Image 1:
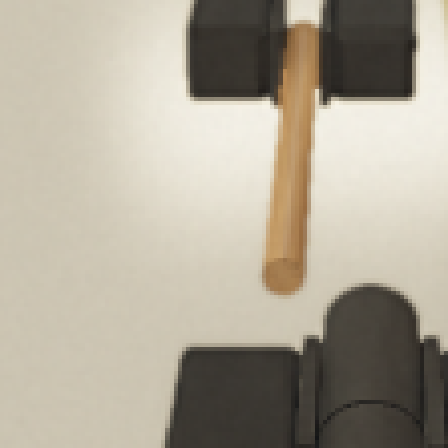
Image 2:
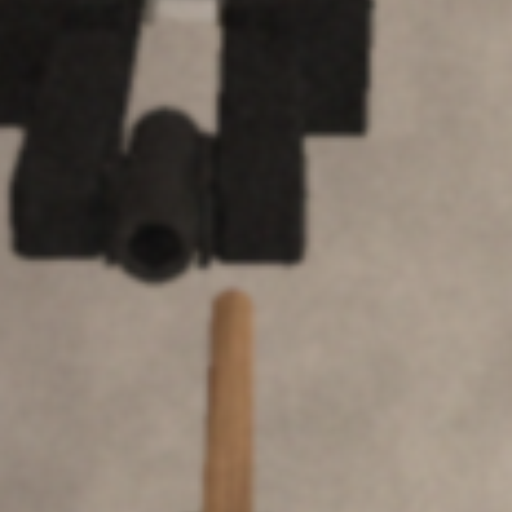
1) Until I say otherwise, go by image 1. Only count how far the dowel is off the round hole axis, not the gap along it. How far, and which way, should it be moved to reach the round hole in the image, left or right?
9.5 mm right
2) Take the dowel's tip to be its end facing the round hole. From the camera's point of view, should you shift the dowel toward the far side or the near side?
The near side
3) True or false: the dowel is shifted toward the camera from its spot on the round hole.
False
